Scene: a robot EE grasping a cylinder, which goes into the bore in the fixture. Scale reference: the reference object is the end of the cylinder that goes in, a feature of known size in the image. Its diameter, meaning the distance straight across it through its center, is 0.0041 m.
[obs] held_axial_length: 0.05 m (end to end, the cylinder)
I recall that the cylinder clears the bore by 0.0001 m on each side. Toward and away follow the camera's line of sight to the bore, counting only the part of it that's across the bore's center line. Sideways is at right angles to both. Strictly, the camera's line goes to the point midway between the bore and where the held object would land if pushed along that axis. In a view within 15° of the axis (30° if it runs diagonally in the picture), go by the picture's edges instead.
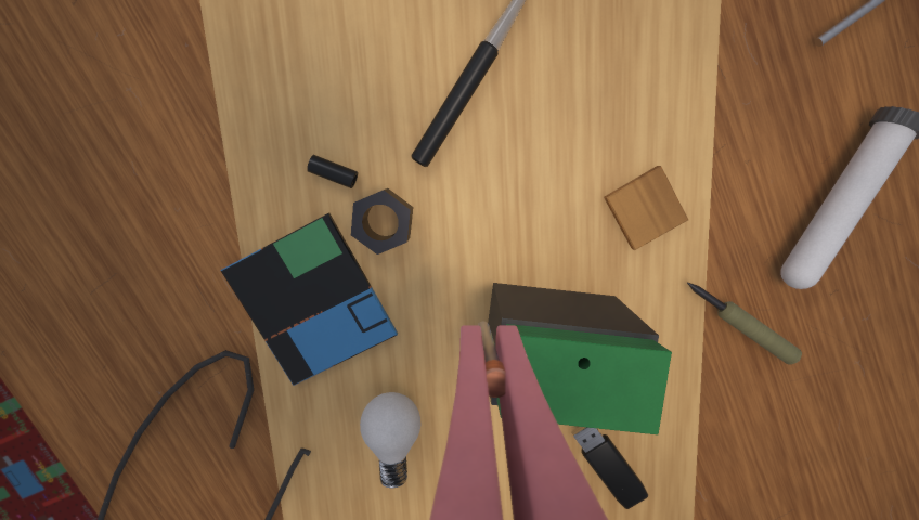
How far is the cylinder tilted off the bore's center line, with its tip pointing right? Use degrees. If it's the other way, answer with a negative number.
0.0
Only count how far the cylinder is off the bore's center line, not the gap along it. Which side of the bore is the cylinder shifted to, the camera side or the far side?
The camera side, 33 mm.
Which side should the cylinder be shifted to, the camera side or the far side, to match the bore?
The far side, 33 mm.
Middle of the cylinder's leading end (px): [483, 327]
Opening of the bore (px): [584, 363]
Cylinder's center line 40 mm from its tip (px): [492, 368]
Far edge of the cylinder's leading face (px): [486, 333]
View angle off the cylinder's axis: 14.1 deg
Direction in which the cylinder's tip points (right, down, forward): [0.00, -0.11, 0.99]
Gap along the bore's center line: 14 mm
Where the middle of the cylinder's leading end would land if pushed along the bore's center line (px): [480, 317]
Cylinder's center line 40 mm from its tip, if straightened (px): [492, 368]
